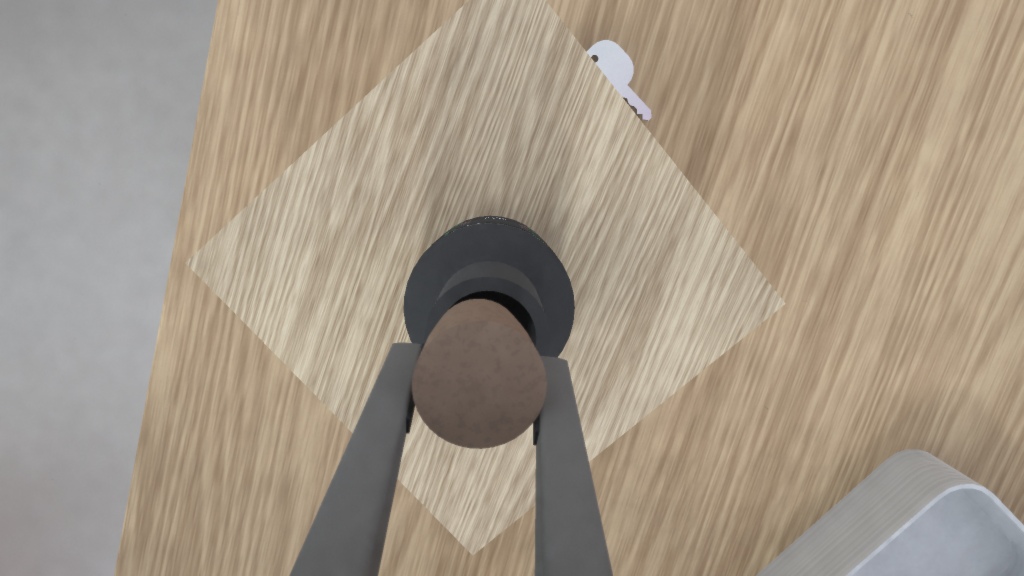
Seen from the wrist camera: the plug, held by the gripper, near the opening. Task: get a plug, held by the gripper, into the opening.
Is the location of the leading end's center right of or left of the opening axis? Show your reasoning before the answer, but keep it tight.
Leading end at [478, 341], opening at [487, 338]
Gap along the axis ≈ 7.8 mm
Pushed straight in, it lands at [479, 332]
Its miss has a component of 8.2 px left
Scale that way ≈ 4.23 px/mm
Offset = 8.2 / 4.23 = 1.9 mm
So: left

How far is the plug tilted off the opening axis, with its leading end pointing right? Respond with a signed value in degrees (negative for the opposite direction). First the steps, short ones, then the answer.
Leading end at [478, 341]
20 mm back along its center line: [479, 371]
If it were straight, that would be at [474, 369]
The difference has a component of 4.6 px right
At about 5.29 px/mm, that's 4.6 / 5.29 = 0.9 mm
Its tail end leans asin(0.9 / 20) = 3° that way, so its leading end points left
So: -3

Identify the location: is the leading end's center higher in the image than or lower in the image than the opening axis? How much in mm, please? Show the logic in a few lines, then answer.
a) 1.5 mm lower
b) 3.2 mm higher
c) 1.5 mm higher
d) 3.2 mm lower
Leading end at [478, 341], opening at [487, 338]
Gap along the axis ≈ 7.8 mm
Pushed straight in, it lands at [479, 332]
Its miss has a component of 6.0 px up in the image
Scale that way ≈ 4.11 px/mm
Offset = 6.0 / 4.11 = 1.5 mm
So: c

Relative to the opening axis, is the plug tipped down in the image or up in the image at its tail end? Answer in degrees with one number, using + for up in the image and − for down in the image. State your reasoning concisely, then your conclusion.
Leading end at [478, 341]
20 mm back along its center line: [479, 371]
If it were straight, that would be at [474, 369]
The difference has a component of 2.2 px down in the image
At about 5.08 px/mm, that's 2.2 / 5.08 = 0.4 mm
Its tail end leans asin(0.4 / 20) = 1° that way, so its leading end points up in the image
So: -1

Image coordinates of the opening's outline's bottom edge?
[487, 385]

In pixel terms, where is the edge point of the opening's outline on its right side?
[536, 338]

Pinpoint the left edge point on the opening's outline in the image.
[438, 339]

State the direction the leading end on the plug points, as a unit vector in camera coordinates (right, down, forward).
[-0.07, -0.19, 0.98]

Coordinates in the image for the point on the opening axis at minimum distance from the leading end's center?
[486, 347]

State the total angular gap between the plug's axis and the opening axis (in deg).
3
